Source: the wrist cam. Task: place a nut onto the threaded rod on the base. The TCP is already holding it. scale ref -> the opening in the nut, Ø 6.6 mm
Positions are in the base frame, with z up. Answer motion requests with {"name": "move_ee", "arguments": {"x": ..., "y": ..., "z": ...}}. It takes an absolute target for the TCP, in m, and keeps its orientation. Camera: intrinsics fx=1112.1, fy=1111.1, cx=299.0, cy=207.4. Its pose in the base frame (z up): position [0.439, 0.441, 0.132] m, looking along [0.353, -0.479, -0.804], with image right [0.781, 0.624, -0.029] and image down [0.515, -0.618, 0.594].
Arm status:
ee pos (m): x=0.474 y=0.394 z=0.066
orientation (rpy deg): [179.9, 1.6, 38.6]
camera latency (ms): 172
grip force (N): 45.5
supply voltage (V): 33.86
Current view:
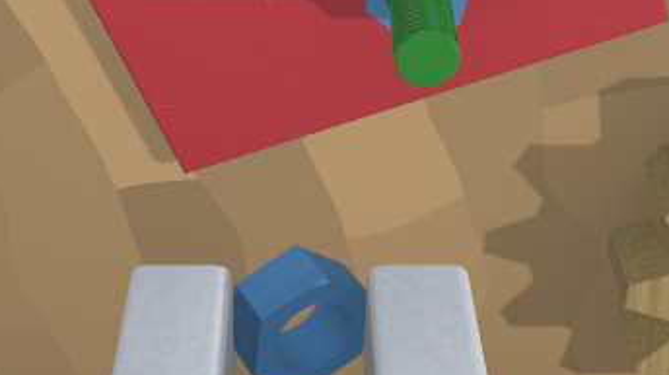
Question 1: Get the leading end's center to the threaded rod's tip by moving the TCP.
{"name": "move_ee", "arguments": {"x": 0.476, "y": 0.410, "z": 0.046}}
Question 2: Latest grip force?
45.5 N
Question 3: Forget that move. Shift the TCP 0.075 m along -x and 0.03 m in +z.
{"name": "move_ee", "arguments": {"x": 0.399, "y": 0.394, "z": 0.096}}
